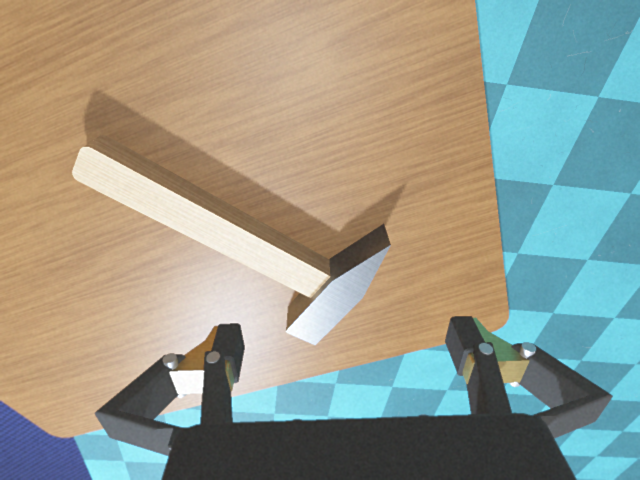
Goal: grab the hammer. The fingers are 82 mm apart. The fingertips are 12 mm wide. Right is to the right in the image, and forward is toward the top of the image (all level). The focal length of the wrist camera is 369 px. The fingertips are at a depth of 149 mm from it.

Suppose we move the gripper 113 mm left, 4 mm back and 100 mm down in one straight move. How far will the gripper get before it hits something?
About 124 mm

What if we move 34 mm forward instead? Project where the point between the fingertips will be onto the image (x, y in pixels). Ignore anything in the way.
(349, 264)

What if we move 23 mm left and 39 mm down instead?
(292, 272)
